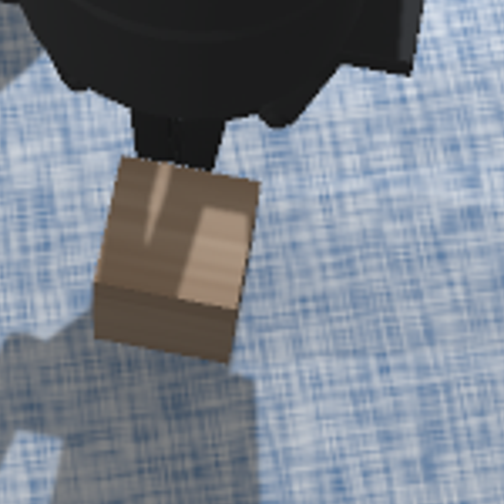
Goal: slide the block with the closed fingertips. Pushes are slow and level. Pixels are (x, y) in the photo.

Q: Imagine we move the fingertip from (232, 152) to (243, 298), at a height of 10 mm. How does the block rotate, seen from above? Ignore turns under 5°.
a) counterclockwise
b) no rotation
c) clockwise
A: c
